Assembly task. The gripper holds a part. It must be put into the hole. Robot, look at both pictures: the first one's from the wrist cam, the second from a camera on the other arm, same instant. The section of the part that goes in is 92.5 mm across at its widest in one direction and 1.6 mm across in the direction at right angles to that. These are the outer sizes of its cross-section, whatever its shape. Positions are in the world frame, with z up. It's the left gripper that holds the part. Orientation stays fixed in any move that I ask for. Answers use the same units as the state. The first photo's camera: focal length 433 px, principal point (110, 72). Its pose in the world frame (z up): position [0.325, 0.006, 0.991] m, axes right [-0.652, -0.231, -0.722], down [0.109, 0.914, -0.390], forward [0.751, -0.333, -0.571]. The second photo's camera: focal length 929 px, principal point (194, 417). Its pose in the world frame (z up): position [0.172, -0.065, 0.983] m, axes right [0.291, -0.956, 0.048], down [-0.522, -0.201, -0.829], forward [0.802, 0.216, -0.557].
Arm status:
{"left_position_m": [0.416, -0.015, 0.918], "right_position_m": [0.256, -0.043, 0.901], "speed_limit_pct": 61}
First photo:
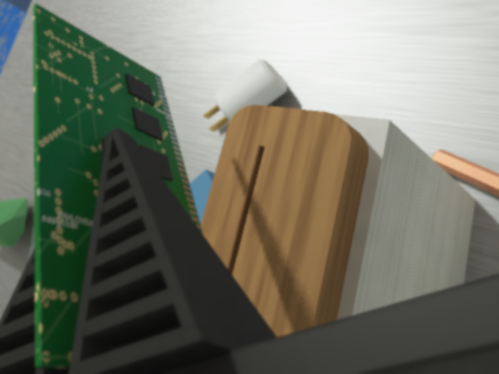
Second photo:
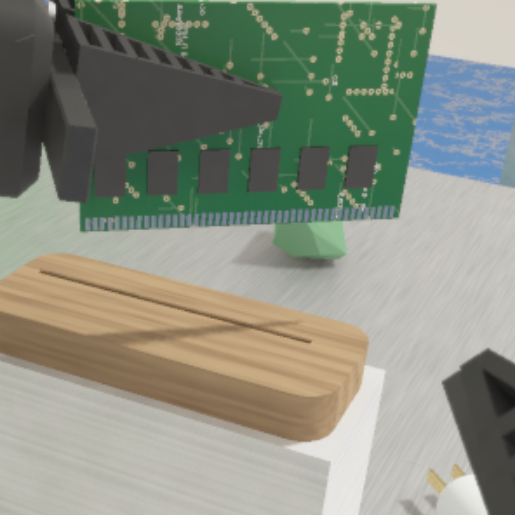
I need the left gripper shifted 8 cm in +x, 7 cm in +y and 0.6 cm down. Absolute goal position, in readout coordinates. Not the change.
[0.496, 0.055, 0.912]

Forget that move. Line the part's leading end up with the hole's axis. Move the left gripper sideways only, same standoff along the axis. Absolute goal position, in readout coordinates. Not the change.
[0.419, 0.008, 0.918]
